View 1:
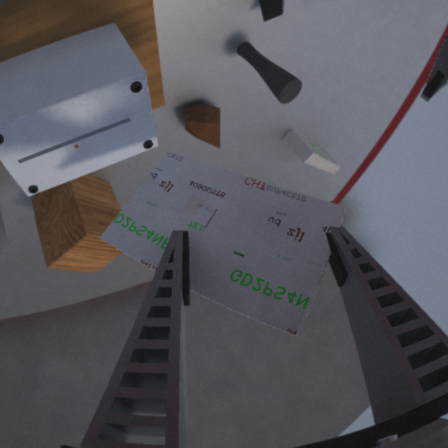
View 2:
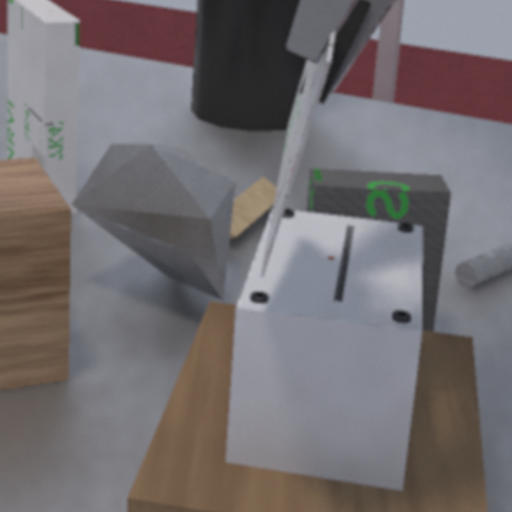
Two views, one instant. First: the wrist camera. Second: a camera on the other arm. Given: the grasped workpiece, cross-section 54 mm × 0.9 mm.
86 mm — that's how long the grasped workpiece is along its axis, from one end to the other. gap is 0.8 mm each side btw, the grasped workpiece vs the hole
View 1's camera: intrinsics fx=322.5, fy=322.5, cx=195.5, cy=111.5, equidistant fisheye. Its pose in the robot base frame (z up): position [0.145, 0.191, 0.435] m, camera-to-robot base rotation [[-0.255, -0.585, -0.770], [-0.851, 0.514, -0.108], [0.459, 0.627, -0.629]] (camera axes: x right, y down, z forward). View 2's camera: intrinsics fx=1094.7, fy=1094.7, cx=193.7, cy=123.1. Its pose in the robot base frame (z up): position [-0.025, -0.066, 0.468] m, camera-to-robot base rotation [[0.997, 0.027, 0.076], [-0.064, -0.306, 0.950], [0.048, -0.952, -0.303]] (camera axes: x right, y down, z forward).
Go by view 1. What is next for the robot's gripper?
Tilt the grasped workpiece's tail end 31° left and 13° to the far side, pivoting on its tip. Twist it 3° clockwise, as seen from its tail end. Move the grasped workpiece 18 mm left and 20 mm to the near side. Then push it straight in.

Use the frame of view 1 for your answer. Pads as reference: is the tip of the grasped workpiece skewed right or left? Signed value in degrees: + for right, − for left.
-56

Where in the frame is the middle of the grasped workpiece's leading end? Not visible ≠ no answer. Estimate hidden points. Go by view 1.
(136,192)

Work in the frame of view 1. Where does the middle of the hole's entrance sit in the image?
(73,140)

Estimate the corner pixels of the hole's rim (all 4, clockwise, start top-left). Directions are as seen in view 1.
(17,160), (130,117), (131,120), (19,163)

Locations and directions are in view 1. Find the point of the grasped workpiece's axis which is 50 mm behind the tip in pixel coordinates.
(236,235)

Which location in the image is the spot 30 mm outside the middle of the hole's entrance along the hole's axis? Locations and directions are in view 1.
(90,193)

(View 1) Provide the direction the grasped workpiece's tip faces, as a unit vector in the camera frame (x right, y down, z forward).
[-0.84, -0.22, 0.49]

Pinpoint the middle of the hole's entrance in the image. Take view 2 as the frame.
(344,260)

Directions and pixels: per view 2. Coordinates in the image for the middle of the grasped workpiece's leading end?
(276,196)

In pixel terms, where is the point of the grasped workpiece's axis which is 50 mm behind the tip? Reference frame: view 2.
(311,80)

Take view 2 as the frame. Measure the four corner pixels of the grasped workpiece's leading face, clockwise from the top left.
(288,127), (291,127), (264,273), (260,272)

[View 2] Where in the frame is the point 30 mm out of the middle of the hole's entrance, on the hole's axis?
(354,166)

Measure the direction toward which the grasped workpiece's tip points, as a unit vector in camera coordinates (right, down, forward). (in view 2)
[-0.11, 0.62, 0.78]

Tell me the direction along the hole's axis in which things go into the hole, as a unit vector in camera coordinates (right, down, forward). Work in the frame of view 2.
[-0.05, 0.95, 0.30]

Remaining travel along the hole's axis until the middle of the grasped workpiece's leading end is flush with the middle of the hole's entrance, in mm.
25 mm

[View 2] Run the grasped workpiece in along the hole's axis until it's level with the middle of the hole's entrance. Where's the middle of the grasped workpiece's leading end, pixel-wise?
(270,276)

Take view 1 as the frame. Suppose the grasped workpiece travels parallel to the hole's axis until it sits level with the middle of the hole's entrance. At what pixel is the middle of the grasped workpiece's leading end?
(119,153)
